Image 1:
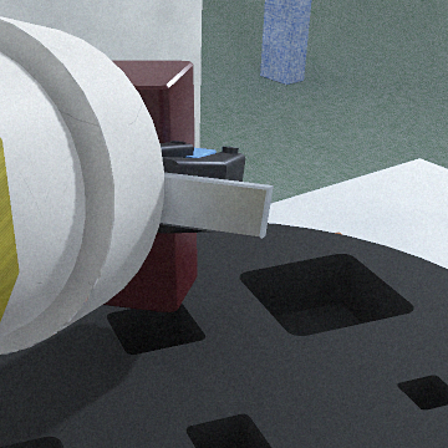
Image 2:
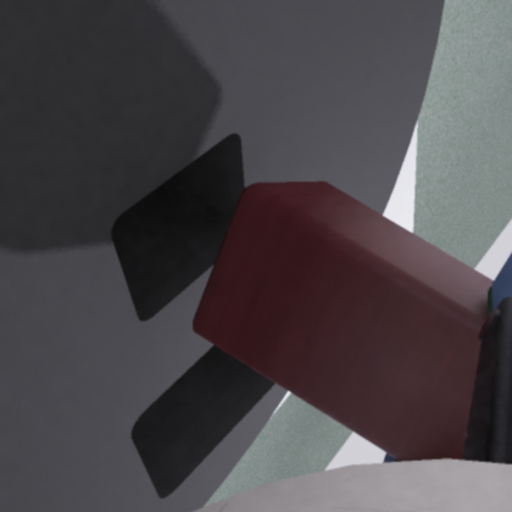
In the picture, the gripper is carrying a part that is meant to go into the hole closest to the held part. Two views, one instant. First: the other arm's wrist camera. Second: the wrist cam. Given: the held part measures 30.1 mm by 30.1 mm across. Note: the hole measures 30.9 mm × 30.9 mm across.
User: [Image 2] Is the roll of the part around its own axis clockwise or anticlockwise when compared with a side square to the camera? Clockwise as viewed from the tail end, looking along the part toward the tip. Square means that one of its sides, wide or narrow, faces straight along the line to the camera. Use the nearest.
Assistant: anticlockwise

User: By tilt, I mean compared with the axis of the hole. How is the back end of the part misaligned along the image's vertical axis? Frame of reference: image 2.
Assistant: Tilted up

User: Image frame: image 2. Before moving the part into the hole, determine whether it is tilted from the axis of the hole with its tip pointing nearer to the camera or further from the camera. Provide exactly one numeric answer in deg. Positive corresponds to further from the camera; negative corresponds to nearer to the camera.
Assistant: 0.6

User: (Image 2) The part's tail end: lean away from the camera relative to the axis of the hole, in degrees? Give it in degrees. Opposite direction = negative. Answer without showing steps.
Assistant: -0.6

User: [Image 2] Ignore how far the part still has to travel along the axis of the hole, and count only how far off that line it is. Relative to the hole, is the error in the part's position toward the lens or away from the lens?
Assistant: Away from the lens

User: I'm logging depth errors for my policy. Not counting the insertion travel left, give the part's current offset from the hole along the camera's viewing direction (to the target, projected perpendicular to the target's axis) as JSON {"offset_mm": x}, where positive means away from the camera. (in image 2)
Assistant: {"offset_mm": 2}

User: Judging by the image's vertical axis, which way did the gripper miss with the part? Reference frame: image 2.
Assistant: Up

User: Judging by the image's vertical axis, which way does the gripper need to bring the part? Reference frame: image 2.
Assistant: Down
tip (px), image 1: (148, 289)
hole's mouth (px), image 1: (154, 326)
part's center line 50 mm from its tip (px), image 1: (140, 155)
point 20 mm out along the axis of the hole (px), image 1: (153, 279)
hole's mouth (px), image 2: (188, 230)
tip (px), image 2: (261, 251)
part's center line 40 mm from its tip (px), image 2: (438, 359)
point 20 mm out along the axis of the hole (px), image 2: (274, 286)
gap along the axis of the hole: 1.3 cm
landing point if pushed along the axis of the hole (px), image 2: (206, 215)
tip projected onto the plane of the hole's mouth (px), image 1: (149, 320)

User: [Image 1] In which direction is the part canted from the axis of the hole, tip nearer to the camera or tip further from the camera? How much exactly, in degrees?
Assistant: nearer, 0.9 deg
